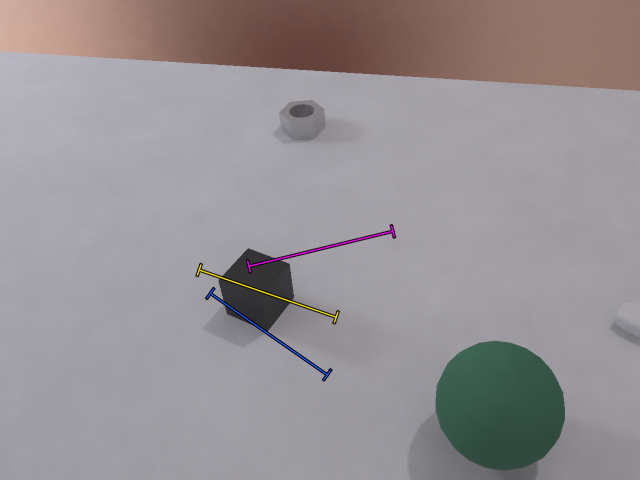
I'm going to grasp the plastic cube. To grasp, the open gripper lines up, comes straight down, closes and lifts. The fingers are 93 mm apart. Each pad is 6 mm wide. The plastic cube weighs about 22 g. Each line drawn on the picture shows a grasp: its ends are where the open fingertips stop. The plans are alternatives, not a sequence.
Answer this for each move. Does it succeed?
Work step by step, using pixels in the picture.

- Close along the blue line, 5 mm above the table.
Open fingertips: (210, 293) and (327, 374)
Way in: clear.
The fingers overlap it by 24 mm from their tips.
They meet a corner or a slope.
That's too steep for friction to hold.
Answer: No.

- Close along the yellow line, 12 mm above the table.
Open fingertips: (199, 269) and (336, 317)
Way in: clear.
The fingers overlap it by 17 mm from their tips.
Width at the pads: 29 mm
Once gripped, the pads press on it head-on.
Weight: about 22 g
Center of mass: (257, 289), 1 mm horizontally from the middle of where it's gripped
The pads can hold that.
Answer: Yes.
